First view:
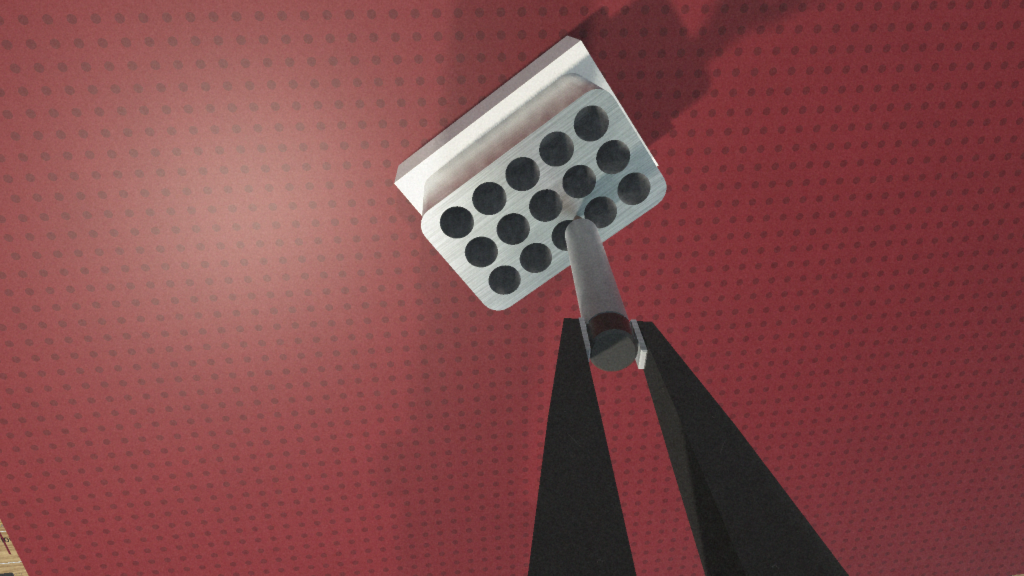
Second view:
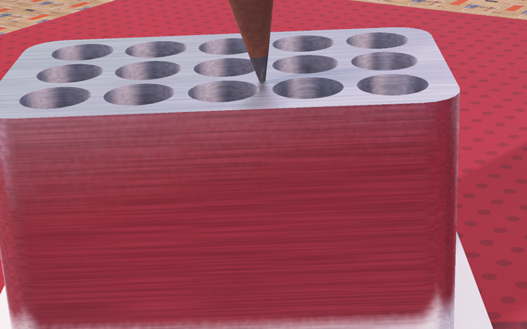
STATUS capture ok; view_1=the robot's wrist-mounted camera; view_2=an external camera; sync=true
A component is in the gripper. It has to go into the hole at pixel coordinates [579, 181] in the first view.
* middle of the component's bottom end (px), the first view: (576, 216)
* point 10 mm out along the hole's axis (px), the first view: (583, 187)
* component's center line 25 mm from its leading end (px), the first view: (581, 233)
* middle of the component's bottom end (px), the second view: (262, 81)
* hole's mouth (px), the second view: (305, 64)
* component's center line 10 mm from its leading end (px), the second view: (257, 42)
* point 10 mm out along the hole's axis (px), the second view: (304, 26)
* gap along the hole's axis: 0 mm
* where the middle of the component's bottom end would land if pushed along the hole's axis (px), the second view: (262, 82)
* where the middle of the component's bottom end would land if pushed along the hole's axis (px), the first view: (576, 216)
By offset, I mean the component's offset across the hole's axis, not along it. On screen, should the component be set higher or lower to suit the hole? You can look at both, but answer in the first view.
higher
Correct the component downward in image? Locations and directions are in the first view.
No
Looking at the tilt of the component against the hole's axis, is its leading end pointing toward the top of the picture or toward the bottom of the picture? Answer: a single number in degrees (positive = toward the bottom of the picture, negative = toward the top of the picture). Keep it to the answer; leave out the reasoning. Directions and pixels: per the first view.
0
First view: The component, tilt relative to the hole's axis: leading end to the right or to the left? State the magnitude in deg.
6 degrees right
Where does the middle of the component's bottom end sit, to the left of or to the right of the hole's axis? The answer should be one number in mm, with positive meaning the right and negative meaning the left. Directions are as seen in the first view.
-1
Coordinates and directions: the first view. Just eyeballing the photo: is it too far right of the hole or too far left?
It's too far left.
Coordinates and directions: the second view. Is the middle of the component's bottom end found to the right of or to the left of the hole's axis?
left
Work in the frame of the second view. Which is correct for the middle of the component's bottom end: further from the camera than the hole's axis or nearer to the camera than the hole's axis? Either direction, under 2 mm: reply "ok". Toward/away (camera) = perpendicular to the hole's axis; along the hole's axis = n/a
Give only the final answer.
nearer
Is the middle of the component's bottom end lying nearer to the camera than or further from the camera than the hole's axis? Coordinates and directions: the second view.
nearer
